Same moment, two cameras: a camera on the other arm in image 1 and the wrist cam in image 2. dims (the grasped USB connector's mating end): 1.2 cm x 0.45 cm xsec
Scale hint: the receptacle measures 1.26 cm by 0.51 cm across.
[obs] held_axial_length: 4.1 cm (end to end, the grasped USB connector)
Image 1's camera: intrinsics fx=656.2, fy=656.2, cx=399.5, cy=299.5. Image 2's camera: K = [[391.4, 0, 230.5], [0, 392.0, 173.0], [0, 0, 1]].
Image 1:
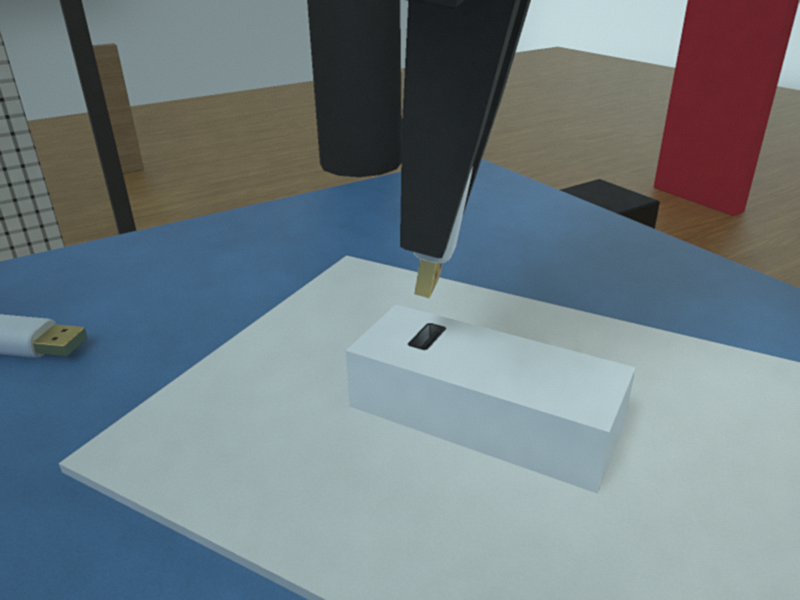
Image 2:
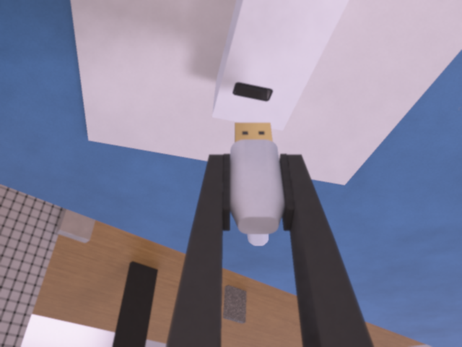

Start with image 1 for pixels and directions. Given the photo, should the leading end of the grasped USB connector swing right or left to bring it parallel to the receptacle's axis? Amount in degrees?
right, 9°

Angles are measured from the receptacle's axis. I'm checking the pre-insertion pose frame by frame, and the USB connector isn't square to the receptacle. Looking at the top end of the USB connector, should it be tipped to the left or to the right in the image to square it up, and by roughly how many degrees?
To the left, about 9°

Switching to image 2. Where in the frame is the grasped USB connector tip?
(252, 127)

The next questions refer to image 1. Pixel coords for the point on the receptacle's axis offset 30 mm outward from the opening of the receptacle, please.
(427, 242)

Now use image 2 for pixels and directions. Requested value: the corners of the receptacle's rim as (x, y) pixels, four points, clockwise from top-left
(237, 83), (271, 90), (267, 100), (234, 93)

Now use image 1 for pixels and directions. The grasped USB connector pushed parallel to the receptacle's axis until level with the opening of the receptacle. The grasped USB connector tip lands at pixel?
(427, 336)

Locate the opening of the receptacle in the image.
(427, 336)

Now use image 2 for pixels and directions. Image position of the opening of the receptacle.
(252, 91)

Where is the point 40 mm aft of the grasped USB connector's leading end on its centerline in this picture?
(258, 222)

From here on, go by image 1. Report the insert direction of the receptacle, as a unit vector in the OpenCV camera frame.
[0.02, 0.87, 0.50]

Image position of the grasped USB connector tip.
(427, 285)

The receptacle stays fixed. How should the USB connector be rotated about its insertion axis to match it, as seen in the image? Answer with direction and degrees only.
clockwise 13 degrees

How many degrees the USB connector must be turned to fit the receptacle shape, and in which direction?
13° clockwise

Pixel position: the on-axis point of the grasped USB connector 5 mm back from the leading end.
(430, 270)

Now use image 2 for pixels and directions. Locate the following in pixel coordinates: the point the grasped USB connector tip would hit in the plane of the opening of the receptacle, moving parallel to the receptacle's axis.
(253, 91)

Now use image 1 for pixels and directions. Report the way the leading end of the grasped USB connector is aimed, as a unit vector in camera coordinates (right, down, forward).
[-0.13, 0.81, 0.58]

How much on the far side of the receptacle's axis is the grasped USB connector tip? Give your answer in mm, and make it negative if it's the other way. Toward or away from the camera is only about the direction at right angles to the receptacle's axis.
-0.3

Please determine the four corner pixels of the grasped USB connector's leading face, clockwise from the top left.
(424, 272), (439, 276), (429, 299), (413, 294)

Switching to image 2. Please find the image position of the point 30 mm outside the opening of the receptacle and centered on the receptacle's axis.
(250, 158)

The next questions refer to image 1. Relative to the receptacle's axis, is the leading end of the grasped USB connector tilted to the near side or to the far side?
far side

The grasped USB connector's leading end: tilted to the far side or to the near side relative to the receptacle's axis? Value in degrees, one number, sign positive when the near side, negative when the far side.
-5

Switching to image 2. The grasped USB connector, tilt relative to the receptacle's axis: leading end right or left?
left
